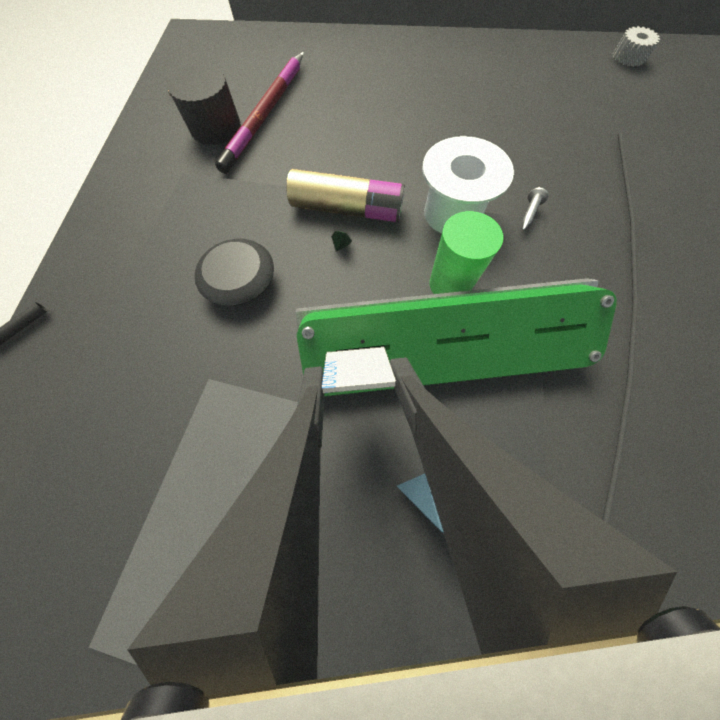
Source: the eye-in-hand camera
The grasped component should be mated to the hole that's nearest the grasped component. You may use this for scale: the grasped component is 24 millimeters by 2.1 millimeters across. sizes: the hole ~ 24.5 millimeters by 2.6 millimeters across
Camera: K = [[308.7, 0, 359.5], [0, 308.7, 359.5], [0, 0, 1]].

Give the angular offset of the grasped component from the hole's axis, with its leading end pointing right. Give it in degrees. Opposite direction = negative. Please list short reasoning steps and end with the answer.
Leading end at (355, 352)
30 mm back along its center line: (358, 384)
If it were straight, that would be at (360, 384)
The difference has a component of 1.7 px left
At about 3.02 px/mm, that's 1.7 / 3.02 = 0.6 mm
Its tail end leans asin(0.6 / 30) = 1° that way, so its leading end points right
Answer: 1
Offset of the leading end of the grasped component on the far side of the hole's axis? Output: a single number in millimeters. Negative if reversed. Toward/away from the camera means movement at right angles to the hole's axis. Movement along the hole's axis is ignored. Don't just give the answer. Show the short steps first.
Leading end at (355, 352), hole at (363, 349)
Gap along the axis ≈ 9.4 mm
Pushed straight in, it lands at (354, 344)
Its miss has a component of 6.6 px to the near side
Scale that way ≈ 2.08 px/mm
Offset = 6.6 / 2.08 = 3.2 mm
Answer: -3.2
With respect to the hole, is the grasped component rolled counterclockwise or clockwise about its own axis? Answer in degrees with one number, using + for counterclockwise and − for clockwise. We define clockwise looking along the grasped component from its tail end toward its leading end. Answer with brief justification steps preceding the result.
Across its leading end, its midline runs from (327, 354) to (383, 349)
Matched to the hole, that would run from (327, 355) to (383, 349)
So it's rolled about 1° clockwise
Answer: -1
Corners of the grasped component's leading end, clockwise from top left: (326, 352), (383, 347), (384, 351), (327, 357)
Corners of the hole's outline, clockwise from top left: (336, 350), (390, 344), (390, 349), (336, 355)
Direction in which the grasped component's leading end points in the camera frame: [-0.05, -0.38, 0.92]
